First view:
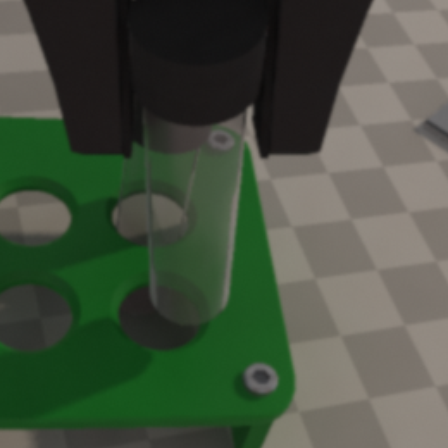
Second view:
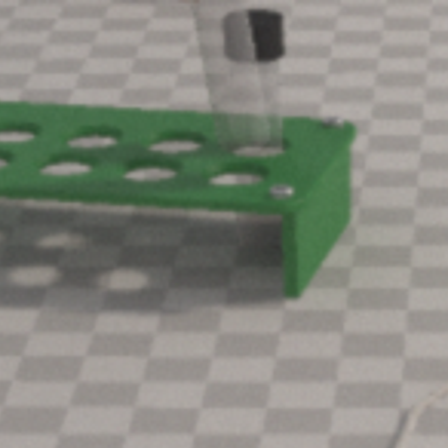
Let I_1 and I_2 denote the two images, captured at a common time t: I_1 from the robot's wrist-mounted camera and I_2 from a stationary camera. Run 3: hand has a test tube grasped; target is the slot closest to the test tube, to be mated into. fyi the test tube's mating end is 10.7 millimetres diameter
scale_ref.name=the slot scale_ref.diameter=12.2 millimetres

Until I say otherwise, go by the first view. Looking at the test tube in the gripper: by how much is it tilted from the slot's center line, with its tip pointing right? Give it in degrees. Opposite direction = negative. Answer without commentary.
6.4

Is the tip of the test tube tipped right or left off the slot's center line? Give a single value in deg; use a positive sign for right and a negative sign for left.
6.4

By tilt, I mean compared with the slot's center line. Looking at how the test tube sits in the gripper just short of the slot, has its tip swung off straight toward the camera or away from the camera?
Its tip has swung 6.0° away from the camera.

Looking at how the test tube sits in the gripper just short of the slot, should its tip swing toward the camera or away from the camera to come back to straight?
Its tip should swing 6.0° toward the camera.

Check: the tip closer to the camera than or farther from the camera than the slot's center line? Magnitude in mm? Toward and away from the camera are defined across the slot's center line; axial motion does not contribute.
closer, 1.5 mm

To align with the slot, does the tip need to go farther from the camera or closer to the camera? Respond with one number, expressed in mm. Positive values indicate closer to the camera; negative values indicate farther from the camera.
-1.5

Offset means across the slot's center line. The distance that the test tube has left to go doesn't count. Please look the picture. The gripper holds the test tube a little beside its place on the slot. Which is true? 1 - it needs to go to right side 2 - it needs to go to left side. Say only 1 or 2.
2
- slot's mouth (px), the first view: (160, 310)
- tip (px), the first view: (189, 294)
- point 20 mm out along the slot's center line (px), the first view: (179, 220)
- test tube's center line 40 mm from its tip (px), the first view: (195, 84)
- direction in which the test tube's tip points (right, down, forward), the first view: [0.00, 0.57, 0.82]
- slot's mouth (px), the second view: (235, 173)
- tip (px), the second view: (245, 143)
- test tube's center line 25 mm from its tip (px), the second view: (222, 25)
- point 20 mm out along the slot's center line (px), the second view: (231, 78)
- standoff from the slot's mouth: 7.2 mm
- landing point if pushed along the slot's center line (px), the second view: (246, 177)
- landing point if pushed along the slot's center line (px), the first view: (182, 323)
